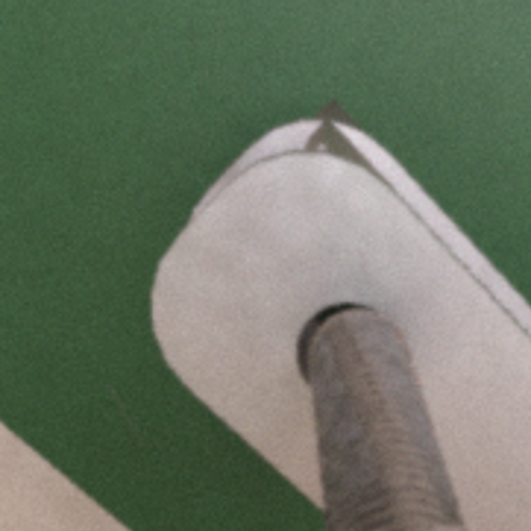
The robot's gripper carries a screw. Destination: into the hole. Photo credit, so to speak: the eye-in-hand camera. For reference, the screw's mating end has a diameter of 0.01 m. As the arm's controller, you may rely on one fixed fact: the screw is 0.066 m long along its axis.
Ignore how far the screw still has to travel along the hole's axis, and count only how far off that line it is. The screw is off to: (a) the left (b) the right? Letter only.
b
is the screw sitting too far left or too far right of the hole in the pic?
too far right
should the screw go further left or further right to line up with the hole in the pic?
further left
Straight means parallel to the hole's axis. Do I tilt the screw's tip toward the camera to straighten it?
No.
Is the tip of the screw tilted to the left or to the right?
The tip is tilted to the left.
